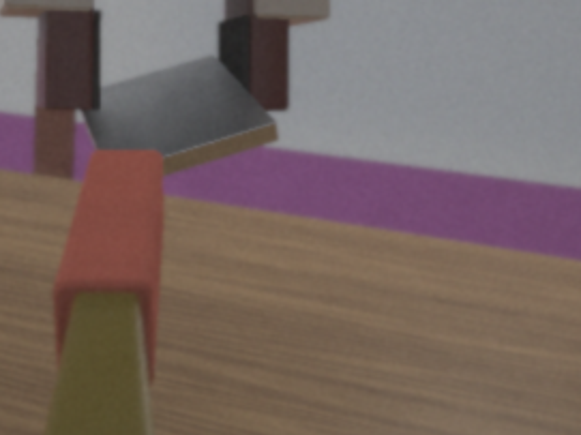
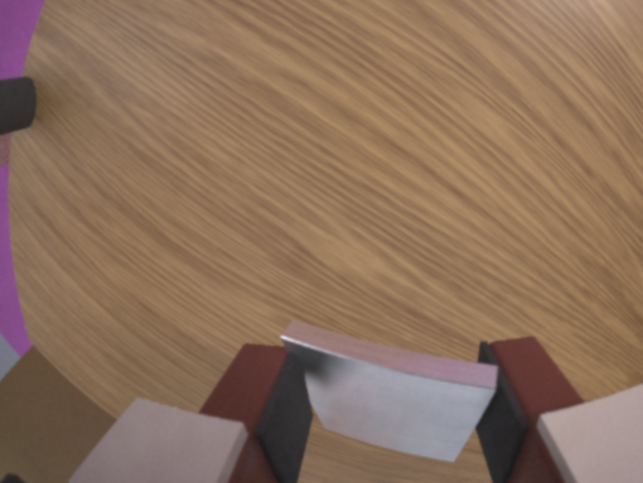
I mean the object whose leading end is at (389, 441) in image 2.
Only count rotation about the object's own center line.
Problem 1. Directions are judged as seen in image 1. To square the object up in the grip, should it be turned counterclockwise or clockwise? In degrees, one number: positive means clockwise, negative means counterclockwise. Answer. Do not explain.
18

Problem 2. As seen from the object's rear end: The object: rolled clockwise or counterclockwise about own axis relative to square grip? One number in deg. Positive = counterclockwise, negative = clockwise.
-18

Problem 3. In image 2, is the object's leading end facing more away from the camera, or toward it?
Away
